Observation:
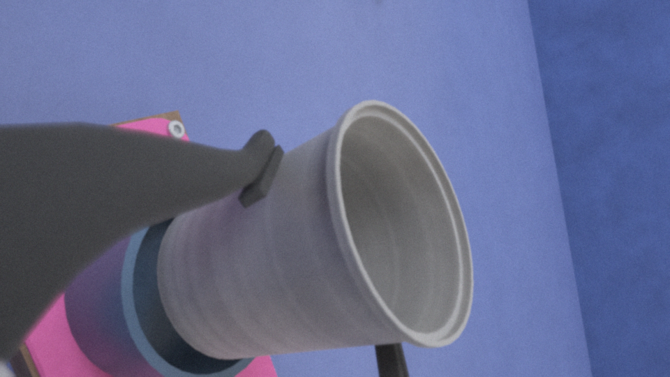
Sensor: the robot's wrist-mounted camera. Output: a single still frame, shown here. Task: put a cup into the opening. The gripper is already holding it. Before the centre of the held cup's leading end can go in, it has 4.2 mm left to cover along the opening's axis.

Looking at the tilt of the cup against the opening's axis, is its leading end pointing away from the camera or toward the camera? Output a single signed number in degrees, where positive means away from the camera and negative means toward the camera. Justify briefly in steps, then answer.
If it were straight, the cup would be seen about 42° from end-on
It's seen about 41° from end-on
Its back end leans 42 - 41 = 1° toward the camera, so its leading end points away from the camera
So: 1
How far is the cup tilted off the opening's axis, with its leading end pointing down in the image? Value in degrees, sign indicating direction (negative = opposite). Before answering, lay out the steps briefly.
Leading end at (228, 275)
50 mm back along its center line: (387, 224)
If it were straight, that would be at (396, 257)
The difference has a component of 33.0 px up in the image
At about 4.99 px/mm, that's 33.0 / 4.99 = 6.6 mm
Its back end leans asin(6.6 / 50) = 8° that way, so its leading end points down in the image
So: 8
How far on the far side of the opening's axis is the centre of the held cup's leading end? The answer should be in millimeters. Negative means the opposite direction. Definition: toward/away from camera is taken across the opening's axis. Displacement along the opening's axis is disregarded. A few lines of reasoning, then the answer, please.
Leading end at (228, 275), opening at (213, 280)
Gap along the axis ≈ 4.2 mm
Pushed straight in, it lands at (217, 277)
Its miss has a component of 4.2 px away from the camera
Scale that way ≈ 2.97 px/mm
Offset = 4.2 / 2.97 = 1.4 mm
So: 1.4
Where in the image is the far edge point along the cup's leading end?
(282, 269)
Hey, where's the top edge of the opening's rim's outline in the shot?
(207, 194)
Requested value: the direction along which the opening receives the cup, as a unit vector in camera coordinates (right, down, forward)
[-0.80, 0.18, 0.57]
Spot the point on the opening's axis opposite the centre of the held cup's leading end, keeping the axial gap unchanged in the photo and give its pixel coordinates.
(224, 279)
